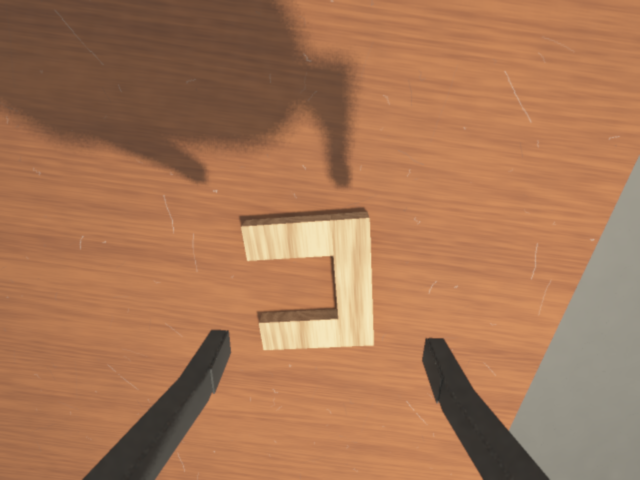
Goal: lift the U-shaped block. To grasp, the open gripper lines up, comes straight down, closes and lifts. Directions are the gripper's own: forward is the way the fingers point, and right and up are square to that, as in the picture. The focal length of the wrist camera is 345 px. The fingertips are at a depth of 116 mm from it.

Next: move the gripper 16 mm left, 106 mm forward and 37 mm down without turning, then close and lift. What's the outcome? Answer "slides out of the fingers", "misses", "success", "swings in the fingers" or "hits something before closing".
hits something before closing
